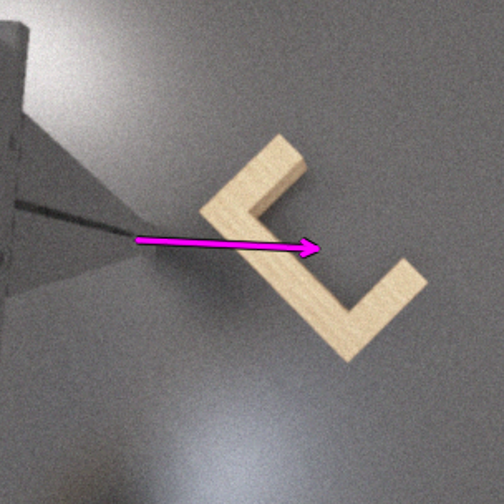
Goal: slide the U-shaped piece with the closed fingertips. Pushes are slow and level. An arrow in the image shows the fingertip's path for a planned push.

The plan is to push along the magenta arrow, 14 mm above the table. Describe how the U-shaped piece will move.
It slides, and turns clockwise by about 30° (seen from above).
